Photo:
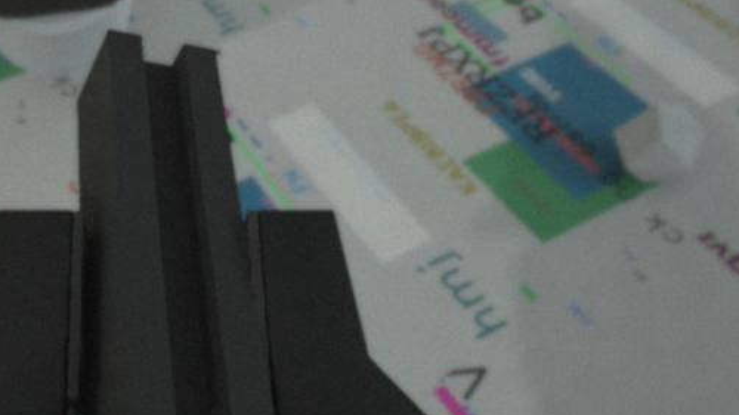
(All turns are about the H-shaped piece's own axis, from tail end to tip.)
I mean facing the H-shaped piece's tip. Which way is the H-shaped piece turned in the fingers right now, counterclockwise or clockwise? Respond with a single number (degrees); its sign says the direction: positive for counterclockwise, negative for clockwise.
18

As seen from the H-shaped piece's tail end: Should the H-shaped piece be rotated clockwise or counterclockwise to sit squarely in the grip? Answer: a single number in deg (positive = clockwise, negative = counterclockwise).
-18

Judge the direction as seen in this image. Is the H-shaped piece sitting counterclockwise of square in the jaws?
No

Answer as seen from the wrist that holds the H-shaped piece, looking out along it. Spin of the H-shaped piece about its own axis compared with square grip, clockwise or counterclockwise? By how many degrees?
Clockwise, 18°

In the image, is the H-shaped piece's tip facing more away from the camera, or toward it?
Away
